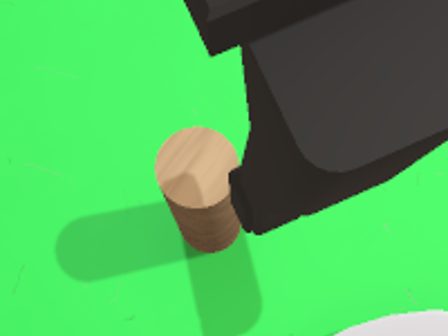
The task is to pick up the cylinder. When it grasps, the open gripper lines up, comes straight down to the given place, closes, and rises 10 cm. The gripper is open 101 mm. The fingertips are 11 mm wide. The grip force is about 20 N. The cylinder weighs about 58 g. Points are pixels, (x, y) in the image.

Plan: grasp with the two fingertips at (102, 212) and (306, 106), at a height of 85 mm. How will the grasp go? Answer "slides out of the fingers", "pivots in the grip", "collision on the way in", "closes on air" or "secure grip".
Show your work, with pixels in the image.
Way in: clear.
The fingers overlap it by 19 mm from their tips.
Width at the pads: 35 mm
Once gripped, the pads press on it about 10° from head-on.
Weight: about 58 g
Center of mass: (204, 199), 7 mm horizontally from the middle of where it's gripped
The pads can hold that.
Answer: secure grip
